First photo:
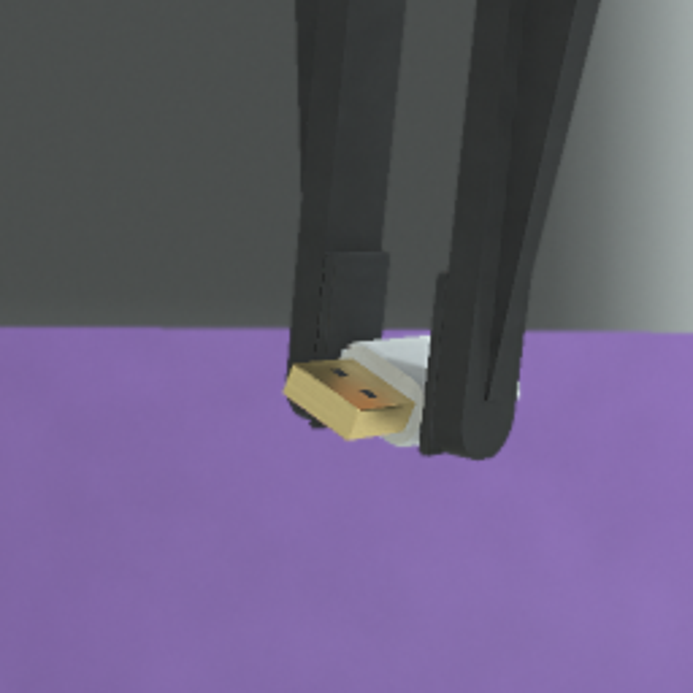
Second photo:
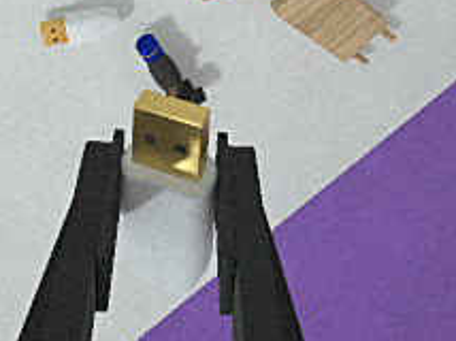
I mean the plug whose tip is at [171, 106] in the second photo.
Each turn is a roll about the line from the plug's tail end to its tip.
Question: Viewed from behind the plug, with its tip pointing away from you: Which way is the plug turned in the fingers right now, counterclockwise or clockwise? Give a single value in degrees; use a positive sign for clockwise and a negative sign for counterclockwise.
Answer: -20

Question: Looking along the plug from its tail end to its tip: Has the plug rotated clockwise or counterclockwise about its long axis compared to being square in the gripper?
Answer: Counterclockwise
